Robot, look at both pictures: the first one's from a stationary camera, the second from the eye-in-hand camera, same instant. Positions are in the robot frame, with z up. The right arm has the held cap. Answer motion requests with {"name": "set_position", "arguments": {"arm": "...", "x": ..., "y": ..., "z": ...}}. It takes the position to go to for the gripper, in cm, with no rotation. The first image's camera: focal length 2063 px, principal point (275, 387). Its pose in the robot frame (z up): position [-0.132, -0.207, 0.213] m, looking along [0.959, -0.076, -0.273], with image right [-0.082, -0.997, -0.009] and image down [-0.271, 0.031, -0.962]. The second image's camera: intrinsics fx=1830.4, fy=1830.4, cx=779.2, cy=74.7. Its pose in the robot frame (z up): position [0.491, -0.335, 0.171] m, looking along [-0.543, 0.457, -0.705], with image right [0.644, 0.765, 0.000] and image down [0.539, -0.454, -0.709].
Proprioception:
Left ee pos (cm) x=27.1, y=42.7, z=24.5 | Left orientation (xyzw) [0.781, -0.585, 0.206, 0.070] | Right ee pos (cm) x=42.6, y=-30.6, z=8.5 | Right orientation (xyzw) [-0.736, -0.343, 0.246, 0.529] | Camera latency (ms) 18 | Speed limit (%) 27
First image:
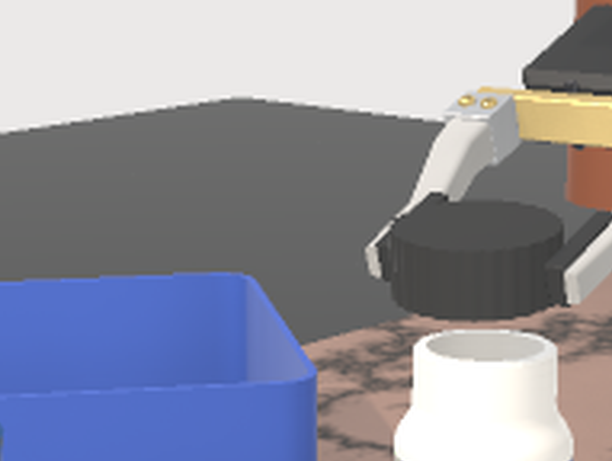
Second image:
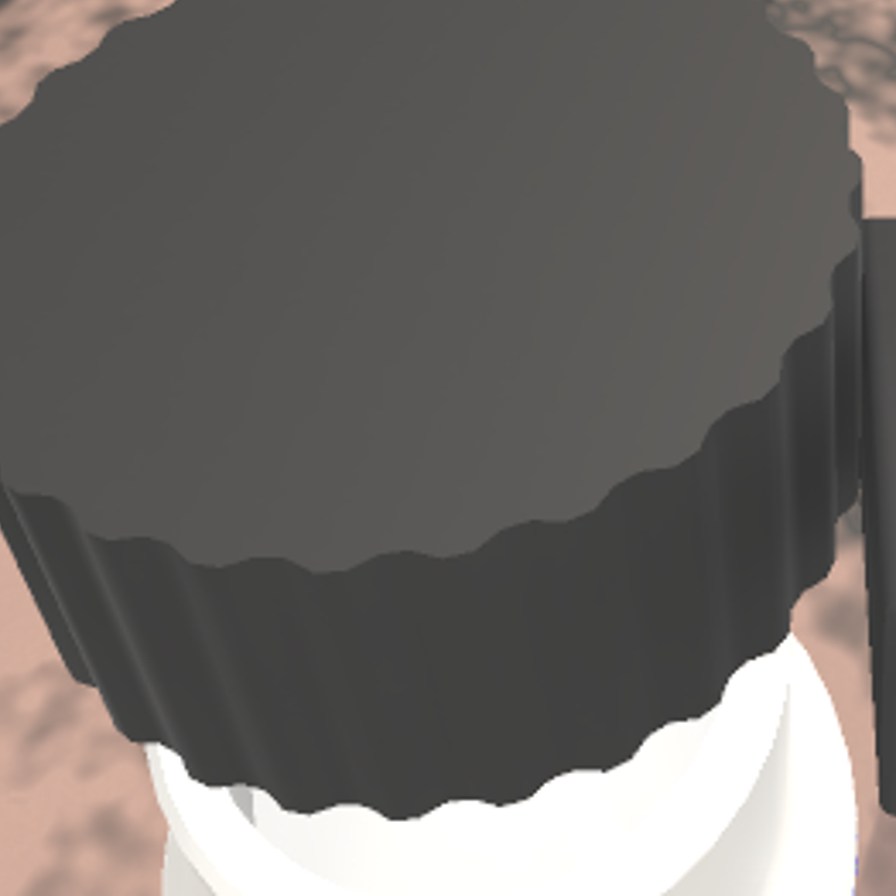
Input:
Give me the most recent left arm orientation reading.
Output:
[0.781, -0.585, 0.206, 0.070]
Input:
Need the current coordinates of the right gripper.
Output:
x=42.6, y=-30.6, z=8.5
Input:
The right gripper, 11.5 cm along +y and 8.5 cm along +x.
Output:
{"name": "set_position", "arguments": {"arm": "right", "x": 51.1, "y": -19.1, "z": 8.5}}
